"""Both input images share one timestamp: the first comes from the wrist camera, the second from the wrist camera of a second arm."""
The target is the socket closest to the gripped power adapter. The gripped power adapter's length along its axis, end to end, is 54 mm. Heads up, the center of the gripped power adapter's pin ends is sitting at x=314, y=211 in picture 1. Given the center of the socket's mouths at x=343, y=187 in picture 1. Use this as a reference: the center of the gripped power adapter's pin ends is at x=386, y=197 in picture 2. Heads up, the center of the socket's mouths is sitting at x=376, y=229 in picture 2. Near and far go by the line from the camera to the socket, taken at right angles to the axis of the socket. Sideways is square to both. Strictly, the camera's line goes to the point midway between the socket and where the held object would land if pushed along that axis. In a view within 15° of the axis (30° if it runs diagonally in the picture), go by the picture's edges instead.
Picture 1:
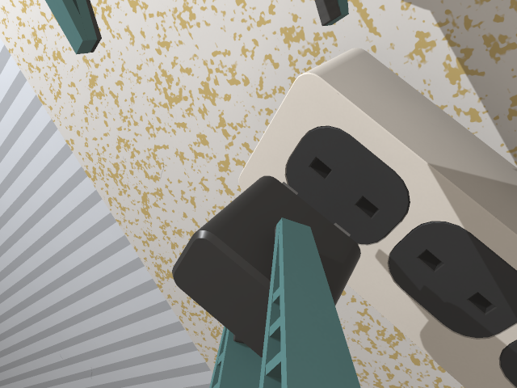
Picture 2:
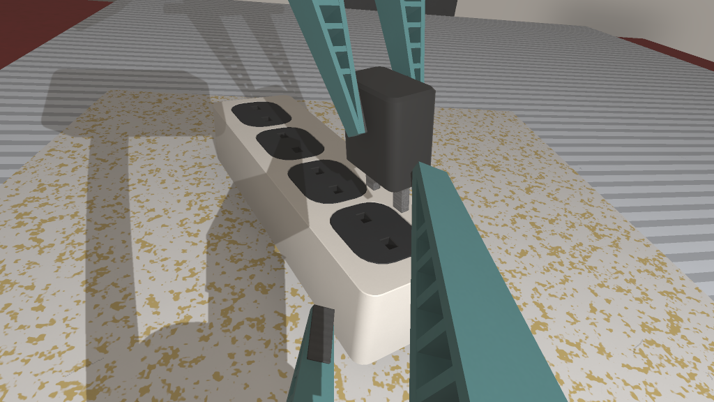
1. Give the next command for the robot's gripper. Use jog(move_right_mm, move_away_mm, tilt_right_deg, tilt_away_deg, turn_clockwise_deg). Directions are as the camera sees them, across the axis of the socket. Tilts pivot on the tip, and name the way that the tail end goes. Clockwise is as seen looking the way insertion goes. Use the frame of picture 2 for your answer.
jog(-2.5, 0.4, 7, 1, 0)
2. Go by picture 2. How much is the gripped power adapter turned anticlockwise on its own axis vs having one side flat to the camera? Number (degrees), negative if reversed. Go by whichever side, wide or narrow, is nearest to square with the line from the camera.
35
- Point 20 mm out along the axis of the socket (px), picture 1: x=319, y=212
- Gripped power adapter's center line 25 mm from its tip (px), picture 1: x=285, y=246
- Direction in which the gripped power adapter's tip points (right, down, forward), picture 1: [0.42, -0.39, 0.82]
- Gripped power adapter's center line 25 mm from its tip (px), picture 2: x=386, y=148
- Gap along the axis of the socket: 19.2 mm
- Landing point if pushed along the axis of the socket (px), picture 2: x=381, y=231
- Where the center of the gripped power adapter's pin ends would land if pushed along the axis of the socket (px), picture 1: x=337, y=187
